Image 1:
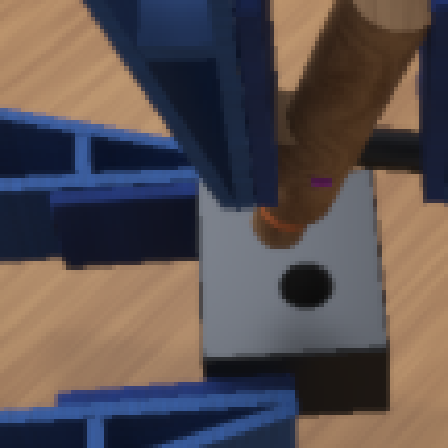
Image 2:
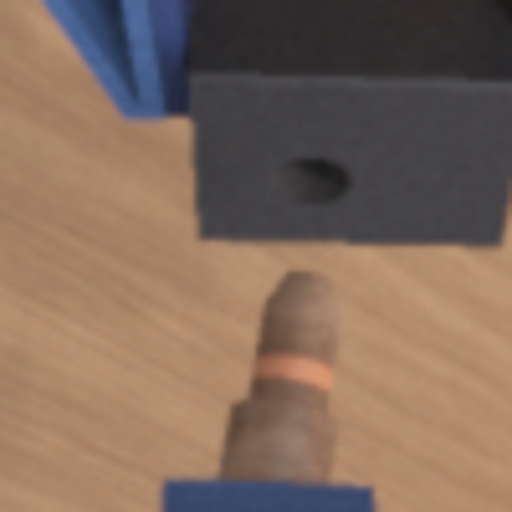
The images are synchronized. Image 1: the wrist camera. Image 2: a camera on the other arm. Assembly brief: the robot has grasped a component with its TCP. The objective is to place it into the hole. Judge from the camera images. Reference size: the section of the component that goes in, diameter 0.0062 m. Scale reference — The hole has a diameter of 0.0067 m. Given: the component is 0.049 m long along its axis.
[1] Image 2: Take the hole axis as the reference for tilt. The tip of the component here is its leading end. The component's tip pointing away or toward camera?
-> toward
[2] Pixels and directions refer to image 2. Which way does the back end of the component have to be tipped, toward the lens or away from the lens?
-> Toward the lens
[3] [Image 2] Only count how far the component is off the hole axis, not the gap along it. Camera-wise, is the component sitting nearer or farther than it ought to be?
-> nearer
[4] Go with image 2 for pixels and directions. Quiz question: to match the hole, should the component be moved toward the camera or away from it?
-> Away from it
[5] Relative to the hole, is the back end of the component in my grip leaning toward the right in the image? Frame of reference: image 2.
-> No
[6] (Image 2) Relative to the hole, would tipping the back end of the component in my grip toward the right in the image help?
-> Yes
